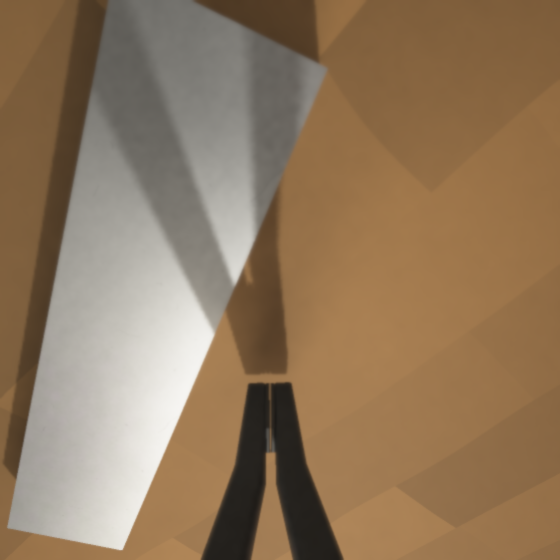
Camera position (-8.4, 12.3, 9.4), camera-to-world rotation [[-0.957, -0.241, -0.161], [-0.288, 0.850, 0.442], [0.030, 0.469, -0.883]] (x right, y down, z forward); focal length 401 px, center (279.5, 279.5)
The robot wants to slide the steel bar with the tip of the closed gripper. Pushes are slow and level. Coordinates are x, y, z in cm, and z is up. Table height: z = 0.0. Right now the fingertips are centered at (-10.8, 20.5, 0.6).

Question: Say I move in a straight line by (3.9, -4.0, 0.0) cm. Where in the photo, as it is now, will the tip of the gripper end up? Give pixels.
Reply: (156, 239)

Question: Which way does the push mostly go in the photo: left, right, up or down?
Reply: up

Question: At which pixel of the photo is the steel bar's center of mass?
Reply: (127, 351)

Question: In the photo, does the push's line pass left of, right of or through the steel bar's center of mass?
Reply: Right of it

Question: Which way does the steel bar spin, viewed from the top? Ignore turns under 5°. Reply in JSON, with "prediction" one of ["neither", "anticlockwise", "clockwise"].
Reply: {"prediction": "anticlockwise"}

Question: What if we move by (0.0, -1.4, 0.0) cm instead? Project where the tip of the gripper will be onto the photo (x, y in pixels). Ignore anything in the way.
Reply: (284, 358)

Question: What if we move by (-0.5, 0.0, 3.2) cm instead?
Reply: (293, 500)
